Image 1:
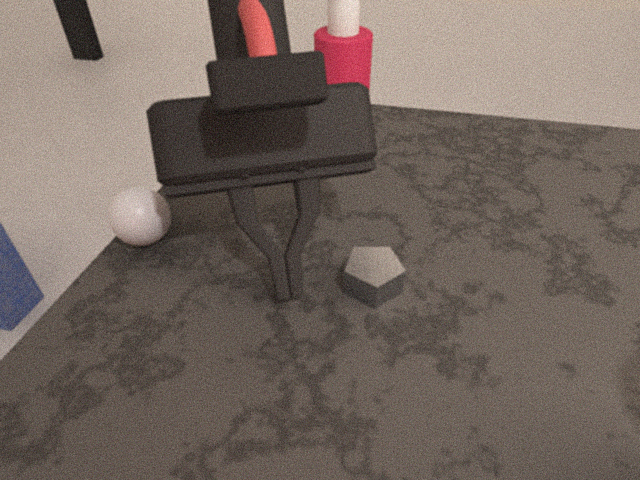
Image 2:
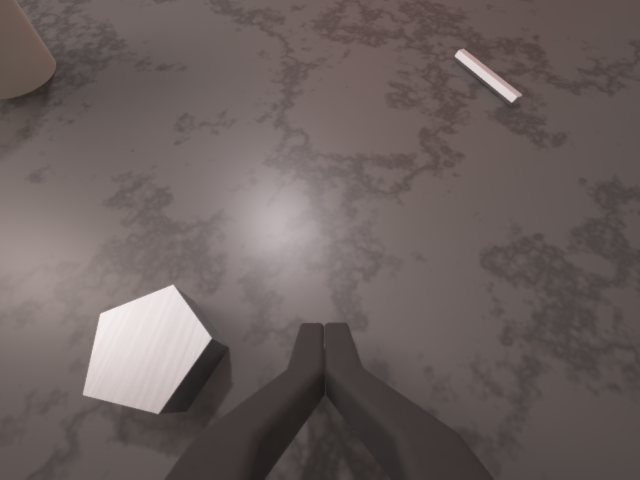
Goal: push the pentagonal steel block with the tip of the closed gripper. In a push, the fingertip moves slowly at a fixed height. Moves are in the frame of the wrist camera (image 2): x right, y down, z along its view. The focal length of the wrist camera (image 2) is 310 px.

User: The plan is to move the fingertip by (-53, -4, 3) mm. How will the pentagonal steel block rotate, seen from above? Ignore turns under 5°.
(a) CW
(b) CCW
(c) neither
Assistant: b
